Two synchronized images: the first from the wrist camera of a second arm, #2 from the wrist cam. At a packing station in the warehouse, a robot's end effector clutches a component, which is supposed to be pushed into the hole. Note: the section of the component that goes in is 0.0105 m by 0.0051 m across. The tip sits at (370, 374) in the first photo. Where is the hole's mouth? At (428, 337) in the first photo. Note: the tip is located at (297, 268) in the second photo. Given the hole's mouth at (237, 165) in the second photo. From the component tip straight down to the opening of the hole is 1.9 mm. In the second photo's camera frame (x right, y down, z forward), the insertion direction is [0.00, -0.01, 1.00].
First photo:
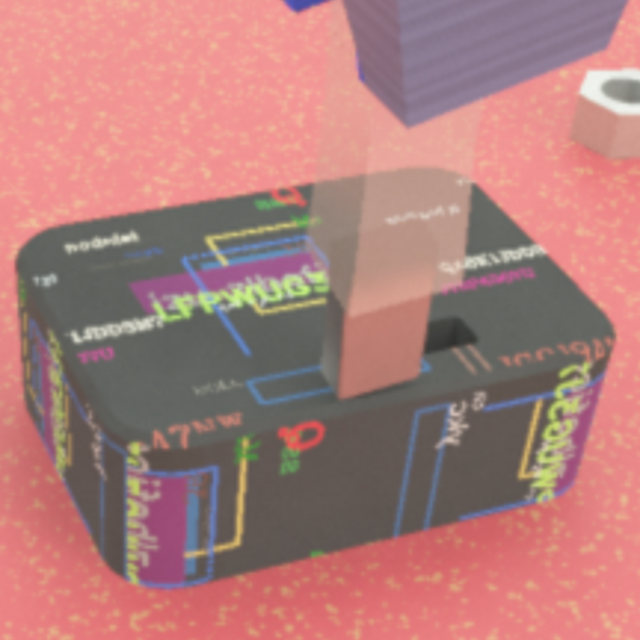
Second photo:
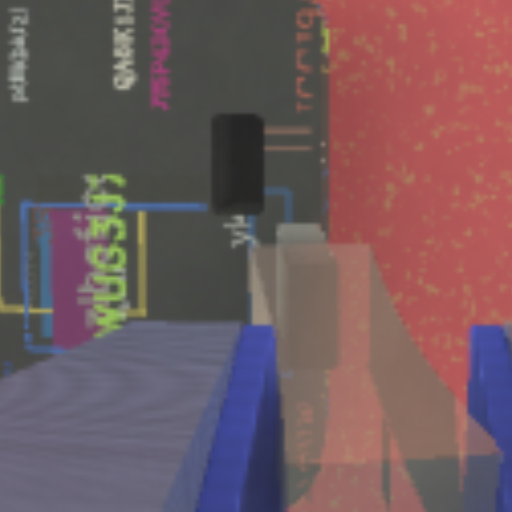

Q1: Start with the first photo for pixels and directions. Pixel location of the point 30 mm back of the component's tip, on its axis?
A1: (395, 156)
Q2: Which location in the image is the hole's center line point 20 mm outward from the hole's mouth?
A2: (455, 185)
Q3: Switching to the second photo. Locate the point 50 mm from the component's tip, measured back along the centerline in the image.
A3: (355, 447)
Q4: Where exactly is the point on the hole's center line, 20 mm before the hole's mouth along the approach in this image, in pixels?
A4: (211, 175)
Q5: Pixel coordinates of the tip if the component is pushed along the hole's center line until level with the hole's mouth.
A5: (298, 265)
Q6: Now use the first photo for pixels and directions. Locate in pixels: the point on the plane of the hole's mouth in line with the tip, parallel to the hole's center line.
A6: (368, 387)
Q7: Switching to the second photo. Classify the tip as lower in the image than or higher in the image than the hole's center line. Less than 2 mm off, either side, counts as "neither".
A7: Lower
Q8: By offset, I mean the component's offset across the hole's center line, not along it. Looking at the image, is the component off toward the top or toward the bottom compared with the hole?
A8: It's off toward the bottom of the image.
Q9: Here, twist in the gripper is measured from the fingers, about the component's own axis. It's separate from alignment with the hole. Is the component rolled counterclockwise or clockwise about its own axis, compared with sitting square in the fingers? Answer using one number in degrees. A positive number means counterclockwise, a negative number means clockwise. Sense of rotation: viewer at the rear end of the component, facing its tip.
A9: 0
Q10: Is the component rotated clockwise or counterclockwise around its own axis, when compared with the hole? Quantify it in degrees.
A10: 0°
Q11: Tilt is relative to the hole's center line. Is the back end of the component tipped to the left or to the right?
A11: right
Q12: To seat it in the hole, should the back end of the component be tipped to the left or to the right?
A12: left
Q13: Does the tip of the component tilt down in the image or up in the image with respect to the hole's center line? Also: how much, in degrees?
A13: Up, 6°
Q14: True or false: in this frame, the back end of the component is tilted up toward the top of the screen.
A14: False
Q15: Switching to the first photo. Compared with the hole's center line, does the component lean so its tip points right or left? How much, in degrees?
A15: Right, 1°
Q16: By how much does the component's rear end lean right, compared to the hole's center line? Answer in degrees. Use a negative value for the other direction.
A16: -1
